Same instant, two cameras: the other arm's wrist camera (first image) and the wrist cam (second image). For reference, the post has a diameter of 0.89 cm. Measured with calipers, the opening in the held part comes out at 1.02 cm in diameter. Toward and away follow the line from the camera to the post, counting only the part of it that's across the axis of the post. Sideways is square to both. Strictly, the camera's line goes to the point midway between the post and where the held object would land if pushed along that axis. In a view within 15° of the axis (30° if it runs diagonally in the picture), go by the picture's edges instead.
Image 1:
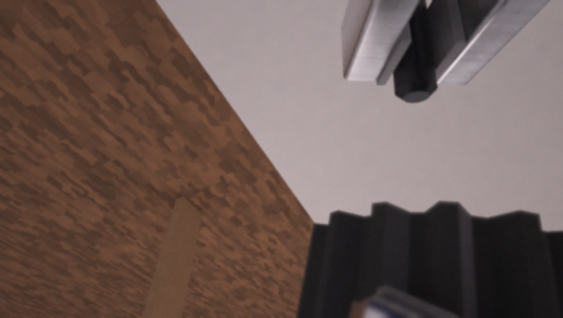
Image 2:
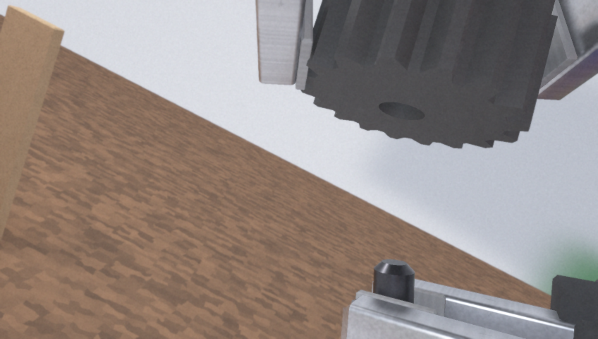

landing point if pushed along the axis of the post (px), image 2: (396, 263)
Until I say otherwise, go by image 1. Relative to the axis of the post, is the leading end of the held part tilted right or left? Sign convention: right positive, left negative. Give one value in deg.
6
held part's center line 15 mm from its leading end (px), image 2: (419, 50)
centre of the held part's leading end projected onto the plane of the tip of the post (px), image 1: (423, 95)
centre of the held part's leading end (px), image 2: (401, 111)
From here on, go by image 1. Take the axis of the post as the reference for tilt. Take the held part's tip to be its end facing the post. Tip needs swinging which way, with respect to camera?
Toward the camera.
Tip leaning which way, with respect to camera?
Away from the camera.
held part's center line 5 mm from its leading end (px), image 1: (442, 285)
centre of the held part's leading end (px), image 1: (442, 257)
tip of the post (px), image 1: (416, 97)
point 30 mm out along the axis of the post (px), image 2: (398, 128)
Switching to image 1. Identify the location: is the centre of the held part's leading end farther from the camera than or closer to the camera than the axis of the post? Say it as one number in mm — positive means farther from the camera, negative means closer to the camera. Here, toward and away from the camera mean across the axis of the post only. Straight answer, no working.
-0.2
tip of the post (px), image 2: (394, 262)
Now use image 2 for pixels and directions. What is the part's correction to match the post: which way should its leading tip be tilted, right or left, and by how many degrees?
Right, 14 degrees
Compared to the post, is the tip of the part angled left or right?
Left.
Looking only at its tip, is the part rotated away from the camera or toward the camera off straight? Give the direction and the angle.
Toward the camera, 9°
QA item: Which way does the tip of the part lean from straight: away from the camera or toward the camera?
The tip leans 9° toward the camera.
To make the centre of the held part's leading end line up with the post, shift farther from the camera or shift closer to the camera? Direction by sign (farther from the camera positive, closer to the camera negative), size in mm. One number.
1.3
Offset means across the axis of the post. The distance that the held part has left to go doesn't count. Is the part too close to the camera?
Yes.
